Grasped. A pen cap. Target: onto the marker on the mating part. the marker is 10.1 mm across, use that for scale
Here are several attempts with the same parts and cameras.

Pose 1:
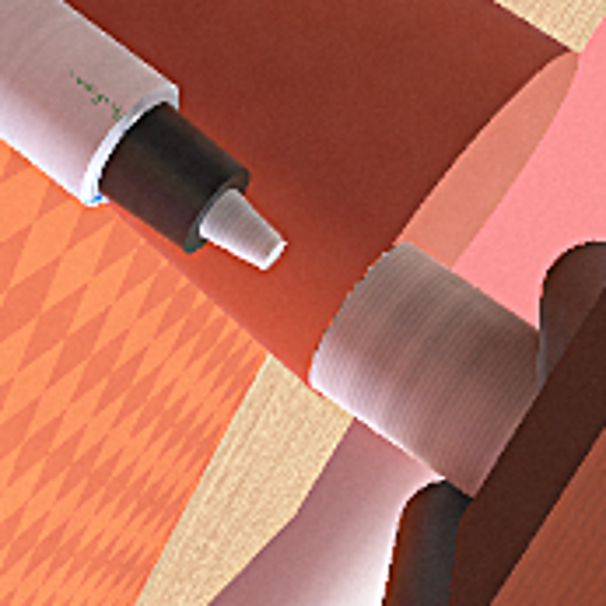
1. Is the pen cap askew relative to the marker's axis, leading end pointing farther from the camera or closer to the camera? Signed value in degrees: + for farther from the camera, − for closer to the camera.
5

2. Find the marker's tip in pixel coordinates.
(274, 255)

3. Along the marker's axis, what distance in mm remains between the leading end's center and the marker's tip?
8.8 mm

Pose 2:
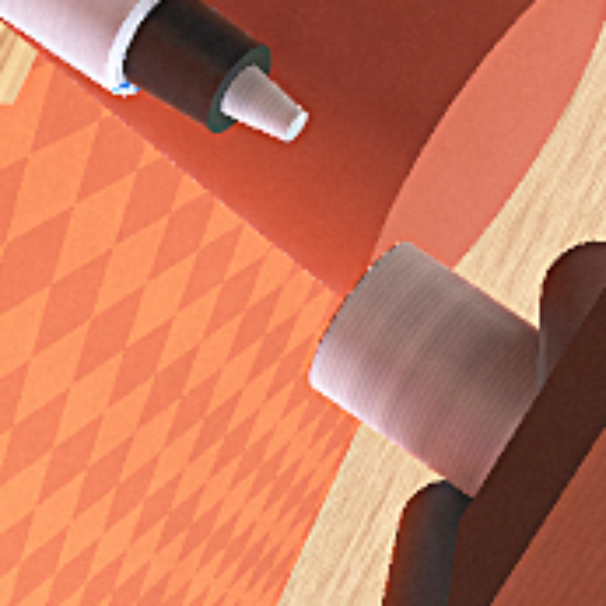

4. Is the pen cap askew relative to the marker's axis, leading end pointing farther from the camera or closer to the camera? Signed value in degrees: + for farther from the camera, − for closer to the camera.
0

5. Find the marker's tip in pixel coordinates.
(296, 126)

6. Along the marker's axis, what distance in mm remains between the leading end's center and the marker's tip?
14.0 mm

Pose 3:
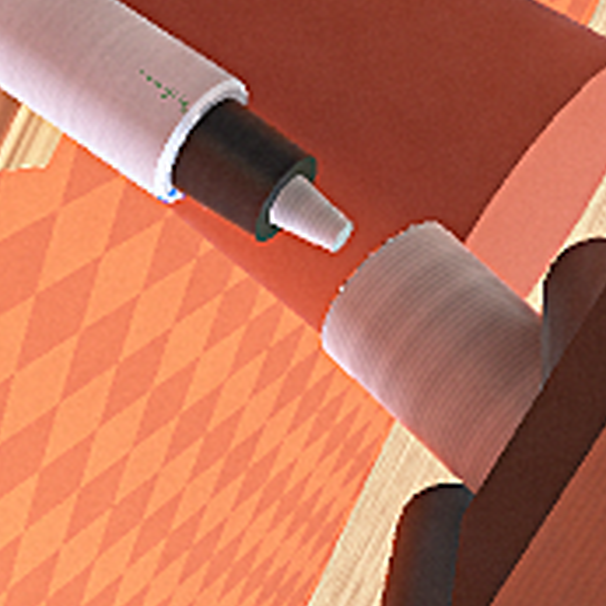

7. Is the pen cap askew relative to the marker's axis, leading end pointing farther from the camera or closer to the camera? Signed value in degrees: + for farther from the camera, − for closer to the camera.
8

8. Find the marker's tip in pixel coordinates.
(342, 237)

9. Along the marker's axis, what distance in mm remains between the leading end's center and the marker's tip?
5.9 mm

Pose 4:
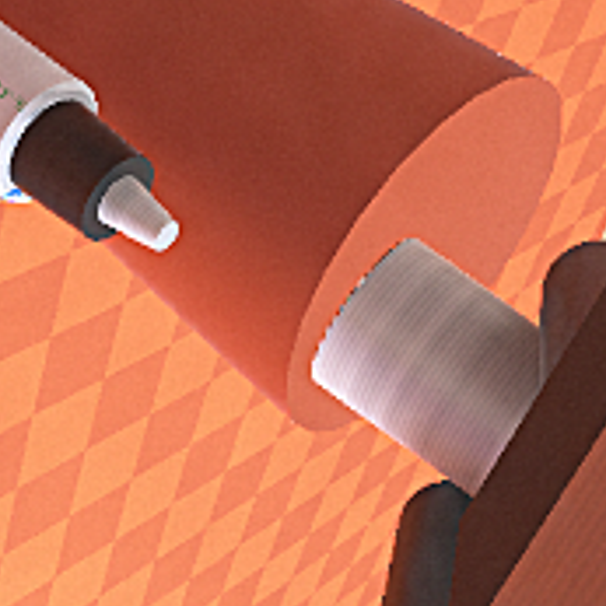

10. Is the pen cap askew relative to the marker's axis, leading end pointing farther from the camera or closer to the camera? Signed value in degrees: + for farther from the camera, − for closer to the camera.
-9

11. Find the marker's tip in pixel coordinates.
(166, 236)

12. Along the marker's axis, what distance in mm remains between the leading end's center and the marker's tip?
18.9 mm

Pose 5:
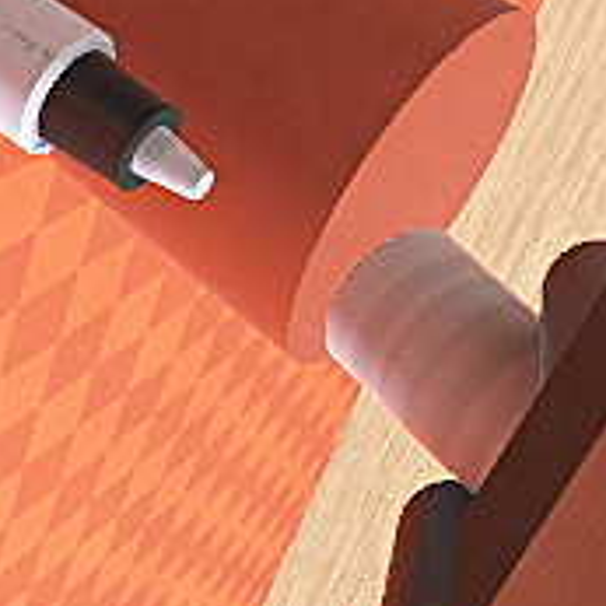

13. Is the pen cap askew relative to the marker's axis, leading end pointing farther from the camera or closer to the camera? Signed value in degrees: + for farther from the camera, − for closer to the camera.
18

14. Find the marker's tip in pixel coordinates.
(203, 186)

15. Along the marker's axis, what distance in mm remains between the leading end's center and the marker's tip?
18.8 mm

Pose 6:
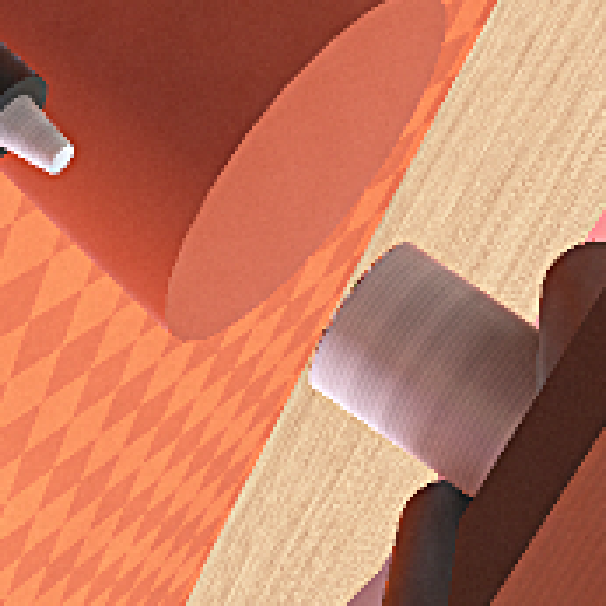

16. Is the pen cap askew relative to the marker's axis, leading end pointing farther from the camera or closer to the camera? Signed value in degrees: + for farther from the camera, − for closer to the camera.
1

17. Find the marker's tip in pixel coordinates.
(61, 159)

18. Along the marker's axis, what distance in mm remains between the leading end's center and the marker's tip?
28.3 mm

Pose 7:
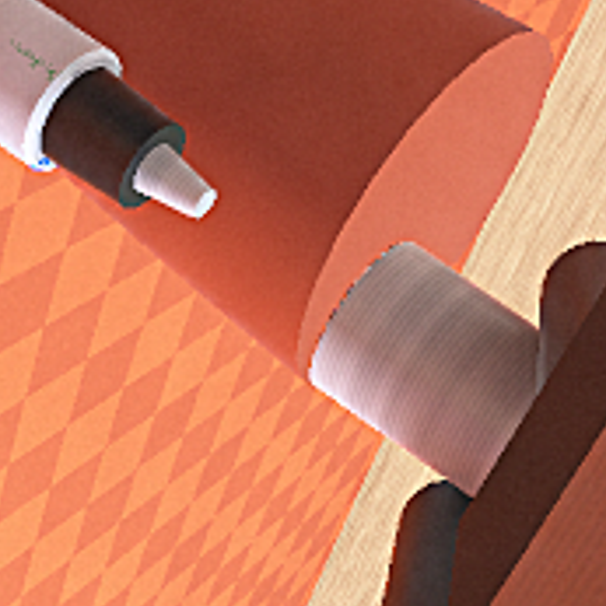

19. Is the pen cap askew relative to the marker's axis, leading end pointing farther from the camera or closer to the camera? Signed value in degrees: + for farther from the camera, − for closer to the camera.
0

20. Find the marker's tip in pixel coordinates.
(204, 204)

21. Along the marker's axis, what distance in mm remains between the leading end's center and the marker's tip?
17.8 mm

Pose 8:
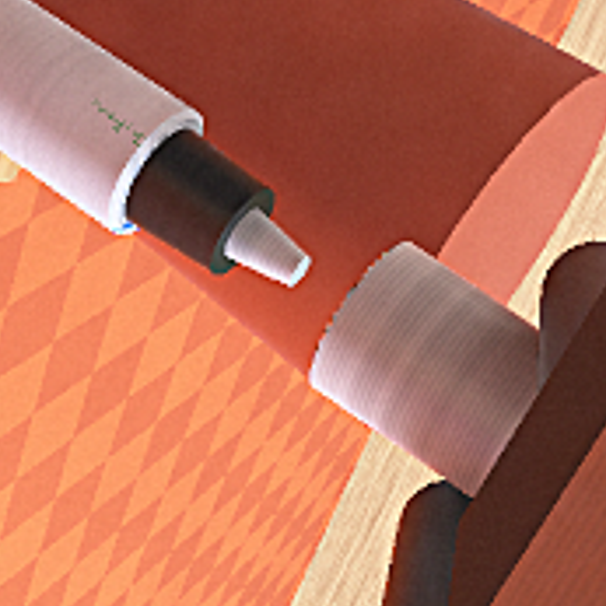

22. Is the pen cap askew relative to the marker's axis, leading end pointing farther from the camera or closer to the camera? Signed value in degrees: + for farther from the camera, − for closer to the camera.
0

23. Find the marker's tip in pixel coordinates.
(299, 271)

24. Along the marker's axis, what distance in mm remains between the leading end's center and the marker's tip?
6.6 mm
